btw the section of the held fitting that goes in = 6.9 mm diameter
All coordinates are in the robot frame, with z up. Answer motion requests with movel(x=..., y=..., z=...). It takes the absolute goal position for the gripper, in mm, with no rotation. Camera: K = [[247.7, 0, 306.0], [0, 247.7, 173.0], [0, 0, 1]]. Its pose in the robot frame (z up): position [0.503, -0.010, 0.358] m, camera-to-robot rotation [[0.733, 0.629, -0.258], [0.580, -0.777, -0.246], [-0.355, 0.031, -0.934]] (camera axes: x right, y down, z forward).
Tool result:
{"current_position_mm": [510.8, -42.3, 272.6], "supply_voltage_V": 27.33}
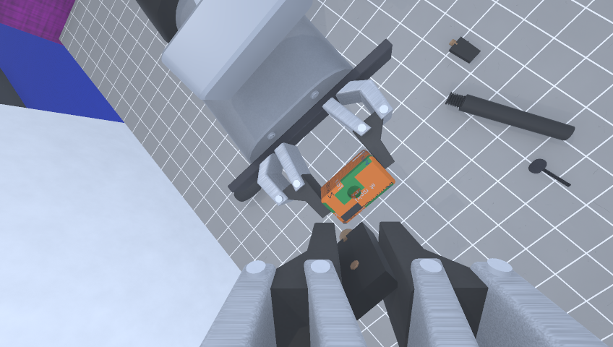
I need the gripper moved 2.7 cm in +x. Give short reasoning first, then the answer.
Now at [510.8, -42.3, 272.6]
Move by [27.0, 0.0, 0.0]
x: 510.8 + 27.0 = 537.8
y: -42.3 + 0.0 = -42.3
z: 272.6 + 0.0 = 272.6
Answer: movel(x=537.8, y=-42.3, z=272.6)
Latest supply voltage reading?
27.33 V
